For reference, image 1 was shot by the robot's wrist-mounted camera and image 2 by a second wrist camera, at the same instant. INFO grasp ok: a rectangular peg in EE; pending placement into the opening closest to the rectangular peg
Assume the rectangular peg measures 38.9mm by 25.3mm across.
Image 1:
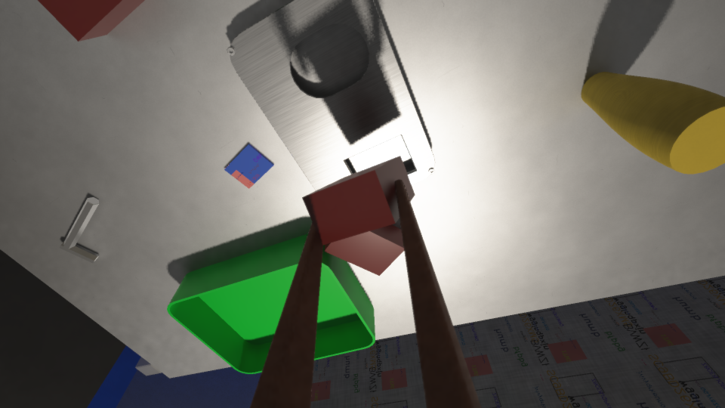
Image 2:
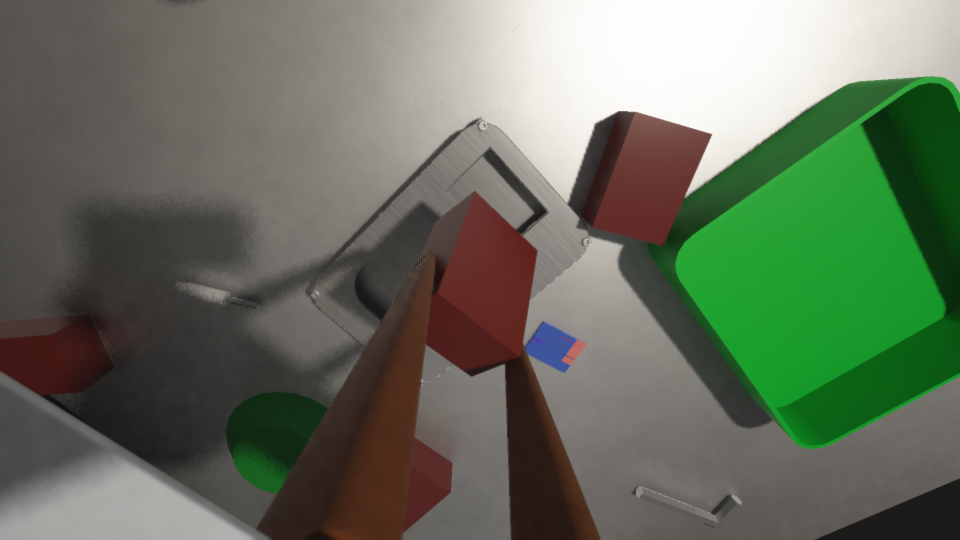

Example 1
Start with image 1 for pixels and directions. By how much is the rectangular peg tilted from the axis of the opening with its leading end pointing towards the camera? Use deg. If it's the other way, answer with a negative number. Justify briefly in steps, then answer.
Leading end at x=378, y=185
50 mm back along its center line: x=351, y=206
If it were straight, that would be at x=383, y=238
The difference has a component of 29.1 px closer to the camera
At about 1.63 px/mm, that's 29.1 / 1.63 = 17.9 mm
Its back end leans asin(17.9 / 50) = 21° that way, so its leading end points farther from the camera
So: -21
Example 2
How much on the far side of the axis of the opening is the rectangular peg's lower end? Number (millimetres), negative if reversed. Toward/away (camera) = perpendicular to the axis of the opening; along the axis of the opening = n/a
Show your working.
Leading end at x=378, y=185, opening at x=380, y=165
Gap along the axis ≈ 42.0 mm
Pushed straight in, it lands at x=375, y=155
Its miss has a component of 10.8 px closer to the camera
Scale that way ≈ 1.23 px/mm
Offset = 10.8 / 1.23 = 8.8 mm
So: -8.8
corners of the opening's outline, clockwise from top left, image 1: x=344, y=160, x=400, y=135, x=416, y=170, x=362, y=192
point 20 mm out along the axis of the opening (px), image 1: x=382, y=179
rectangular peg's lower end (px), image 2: x=486, y=235
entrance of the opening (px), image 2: x=497, y=202
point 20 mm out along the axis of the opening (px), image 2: x=499, y=210
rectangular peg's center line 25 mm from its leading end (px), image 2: x=474, y=275
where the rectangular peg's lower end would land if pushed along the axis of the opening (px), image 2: x=484, y=213
